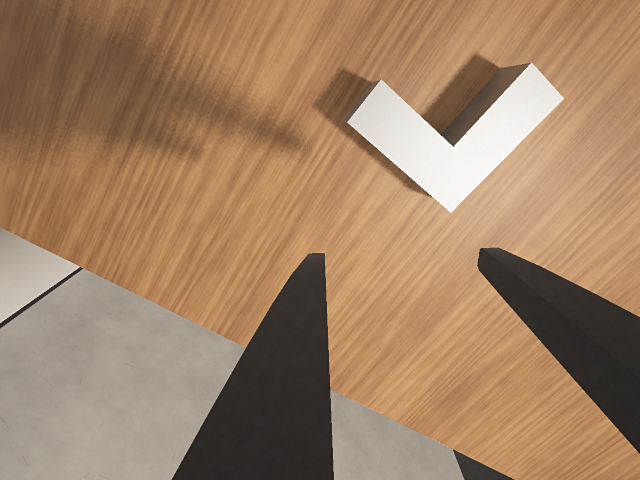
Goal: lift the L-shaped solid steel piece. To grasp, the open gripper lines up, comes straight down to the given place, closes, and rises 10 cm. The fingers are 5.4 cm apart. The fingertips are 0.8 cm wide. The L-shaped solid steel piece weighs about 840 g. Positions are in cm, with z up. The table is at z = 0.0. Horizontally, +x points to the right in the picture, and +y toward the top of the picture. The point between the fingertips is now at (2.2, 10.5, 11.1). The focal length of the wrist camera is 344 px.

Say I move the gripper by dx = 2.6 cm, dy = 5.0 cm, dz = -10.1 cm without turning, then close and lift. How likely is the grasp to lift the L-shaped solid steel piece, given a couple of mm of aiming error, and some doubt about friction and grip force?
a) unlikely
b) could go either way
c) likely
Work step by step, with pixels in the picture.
Open fingertips: (368, 104) and (463, 101)
Their height above the table: 1.0 cm
Way in: a finger hits the L-shaped solid steel piece at (373, 112).
Answer: a

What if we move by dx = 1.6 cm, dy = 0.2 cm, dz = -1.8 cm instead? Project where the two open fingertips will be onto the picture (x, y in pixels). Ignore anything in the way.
(363, 237) and (499, 233)

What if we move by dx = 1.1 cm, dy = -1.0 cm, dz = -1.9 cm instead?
(351, 262) and (482, 258)

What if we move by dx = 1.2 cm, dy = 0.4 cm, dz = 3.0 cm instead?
(372, 296) and (575, 290)

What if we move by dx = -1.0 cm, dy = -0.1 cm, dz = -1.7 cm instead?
(300, 245) and (435, 241)
